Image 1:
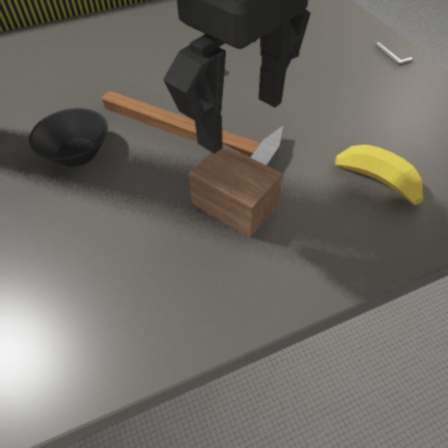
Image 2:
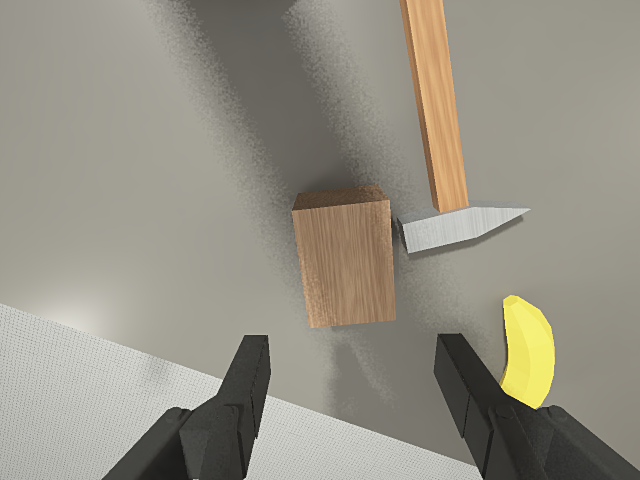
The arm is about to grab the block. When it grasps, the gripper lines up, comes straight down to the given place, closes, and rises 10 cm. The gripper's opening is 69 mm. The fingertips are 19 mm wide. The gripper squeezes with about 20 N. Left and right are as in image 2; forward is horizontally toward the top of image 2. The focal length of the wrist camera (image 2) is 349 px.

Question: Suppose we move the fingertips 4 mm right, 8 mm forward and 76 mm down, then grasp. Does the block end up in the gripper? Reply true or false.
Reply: true

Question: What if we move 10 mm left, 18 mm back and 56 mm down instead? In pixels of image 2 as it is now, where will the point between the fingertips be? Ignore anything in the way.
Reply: [327, 317]

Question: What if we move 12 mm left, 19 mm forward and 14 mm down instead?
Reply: [324, 297]

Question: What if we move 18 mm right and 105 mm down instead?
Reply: [366, 258]

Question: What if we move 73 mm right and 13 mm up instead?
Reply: [547, 377]

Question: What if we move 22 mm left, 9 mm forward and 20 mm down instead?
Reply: [302, 308]

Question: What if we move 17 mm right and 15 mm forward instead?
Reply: [394, 324]

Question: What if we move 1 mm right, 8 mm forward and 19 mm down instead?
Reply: [351, 312]
